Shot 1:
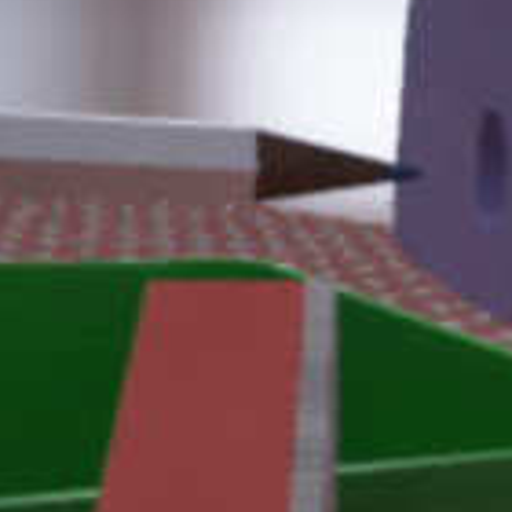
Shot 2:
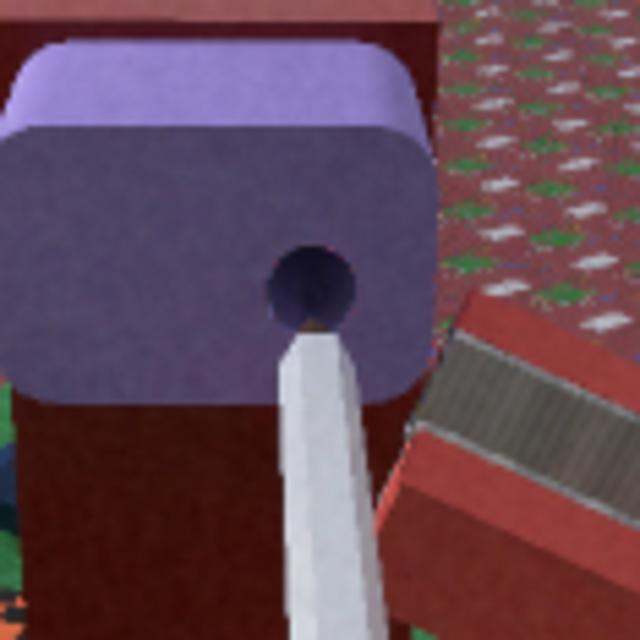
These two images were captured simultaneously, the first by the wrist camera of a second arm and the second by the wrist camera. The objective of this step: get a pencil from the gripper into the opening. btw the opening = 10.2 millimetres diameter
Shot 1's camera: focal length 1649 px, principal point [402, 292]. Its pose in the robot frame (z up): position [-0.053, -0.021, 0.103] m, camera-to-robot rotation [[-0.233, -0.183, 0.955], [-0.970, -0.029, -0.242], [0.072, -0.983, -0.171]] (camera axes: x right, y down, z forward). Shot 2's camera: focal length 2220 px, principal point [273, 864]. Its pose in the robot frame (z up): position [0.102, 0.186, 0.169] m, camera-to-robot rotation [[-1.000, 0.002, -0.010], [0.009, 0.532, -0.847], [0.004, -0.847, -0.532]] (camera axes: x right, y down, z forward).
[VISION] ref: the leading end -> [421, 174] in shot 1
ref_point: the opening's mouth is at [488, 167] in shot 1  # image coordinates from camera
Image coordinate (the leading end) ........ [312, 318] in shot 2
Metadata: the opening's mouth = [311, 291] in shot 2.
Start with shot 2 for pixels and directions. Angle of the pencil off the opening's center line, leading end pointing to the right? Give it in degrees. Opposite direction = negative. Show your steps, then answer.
Leading end at [312, 318]
50 mm back along its center line: [326, 489]
If it were straight, that would be at [325, 490]
The difference has a component of 1.0 px to the right
At about 10.66 px/mm, that's 1.0 / 10.66 = 0.1 mm
Its back end leans asin(0.1 / 50) = 0° that way
Final answer: 0

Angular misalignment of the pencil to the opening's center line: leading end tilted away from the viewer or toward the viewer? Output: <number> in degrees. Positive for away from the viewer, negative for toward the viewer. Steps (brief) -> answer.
Leading end at [312, 318]
50 mm back along its center line: [326, 489]
If it were straight, that would be at [325, 490]
The difference has a component of 1.1 px toward the viewer
At about 9.96 px/mm, that's 1.1 / 9.96 = 0.1 mm
Its back end leans asin(0.1 / 50) = 0° that way
Final answer: 0
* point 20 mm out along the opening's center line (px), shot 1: [276, 156]
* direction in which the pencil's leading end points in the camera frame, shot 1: [0.97, 0.03, 0.24]
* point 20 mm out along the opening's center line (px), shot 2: [315, 350]
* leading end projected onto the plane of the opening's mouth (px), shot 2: [311, 299]
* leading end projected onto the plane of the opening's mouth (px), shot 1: [488, 177]

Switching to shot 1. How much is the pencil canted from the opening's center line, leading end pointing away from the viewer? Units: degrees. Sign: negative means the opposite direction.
0
